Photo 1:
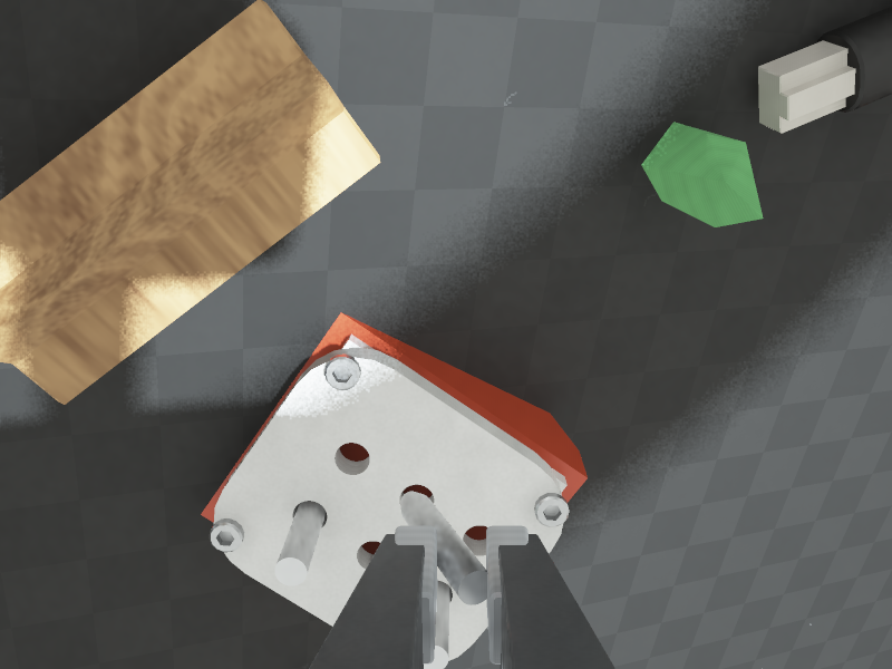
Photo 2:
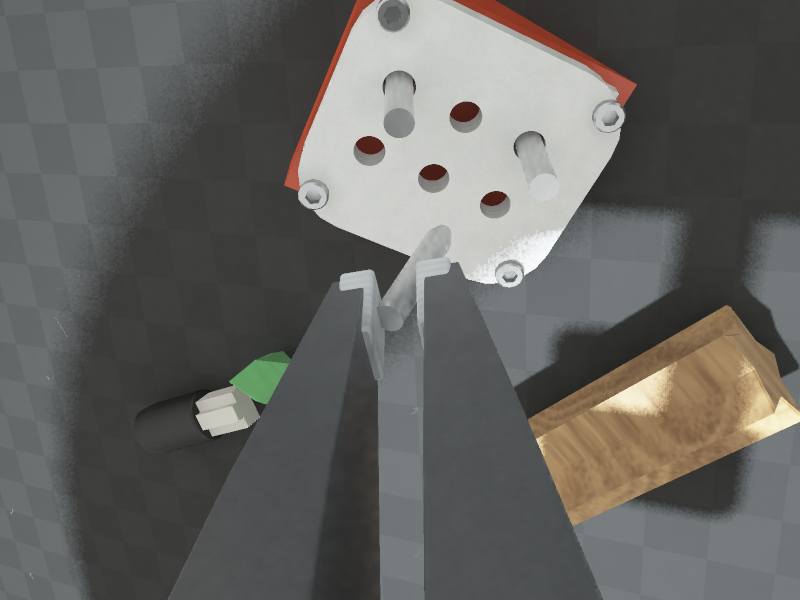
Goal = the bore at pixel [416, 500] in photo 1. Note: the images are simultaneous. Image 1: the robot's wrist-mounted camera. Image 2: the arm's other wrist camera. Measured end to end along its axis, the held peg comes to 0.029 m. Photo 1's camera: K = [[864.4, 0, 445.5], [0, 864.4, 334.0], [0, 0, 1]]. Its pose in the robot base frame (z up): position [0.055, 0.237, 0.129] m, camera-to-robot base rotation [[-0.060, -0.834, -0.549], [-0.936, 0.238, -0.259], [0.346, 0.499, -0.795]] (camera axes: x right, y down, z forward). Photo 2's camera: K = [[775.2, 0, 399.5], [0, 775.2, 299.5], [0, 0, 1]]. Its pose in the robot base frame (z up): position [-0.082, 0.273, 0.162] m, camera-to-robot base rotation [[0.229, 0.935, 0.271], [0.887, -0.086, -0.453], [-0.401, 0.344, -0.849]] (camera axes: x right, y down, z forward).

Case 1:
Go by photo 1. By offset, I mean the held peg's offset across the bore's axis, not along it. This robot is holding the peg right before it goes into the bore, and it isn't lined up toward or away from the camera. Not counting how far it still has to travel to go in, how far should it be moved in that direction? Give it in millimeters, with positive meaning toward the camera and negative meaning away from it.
-6.1 mm

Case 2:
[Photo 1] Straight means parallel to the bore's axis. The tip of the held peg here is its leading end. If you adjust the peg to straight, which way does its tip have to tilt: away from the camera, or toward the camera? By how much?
Toward the camera, 3 degrees
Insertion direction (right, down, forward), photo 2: [0.00, -0.55, 0.83]
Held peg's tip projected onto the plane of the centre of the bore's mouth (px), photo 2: (440, 204)
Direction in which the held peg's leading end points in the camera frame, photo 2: [0.37, -0.58, 0.73]
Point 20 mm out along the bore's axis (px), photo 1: (411, 556)
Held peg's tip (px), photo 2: (443, 231)
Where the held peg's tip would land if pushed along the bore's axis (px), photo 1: (413, 470)
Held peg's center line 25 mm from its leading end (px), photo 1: (465, 573)

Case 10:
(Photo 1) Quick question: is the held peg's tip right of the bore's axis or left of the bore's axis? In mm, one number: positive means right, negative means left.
-1.2

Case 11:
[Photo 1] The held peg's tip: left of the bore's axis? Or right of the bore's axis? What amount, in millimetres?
Left, 1.2 mm
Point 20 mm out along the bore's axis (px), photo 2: (437, 224)

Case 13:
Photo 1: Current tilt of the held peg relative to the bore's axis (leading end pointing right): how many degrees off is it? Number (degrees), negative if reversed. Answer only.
-22

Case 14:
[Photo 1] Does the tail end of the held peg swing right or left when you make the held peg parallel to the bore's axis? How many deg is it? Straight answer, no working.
Left, 22°
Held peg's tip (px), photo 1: (410, 500)
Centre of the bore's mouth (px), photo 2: (433, 178)
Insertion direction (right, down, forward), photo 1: [0.02, -0.28, 0.96]

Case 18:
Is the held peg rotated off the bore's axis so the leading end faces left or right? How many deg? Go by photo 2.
Right, 22°

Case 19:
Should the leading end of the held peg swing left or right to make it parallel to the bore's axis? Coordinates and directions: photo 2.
Left
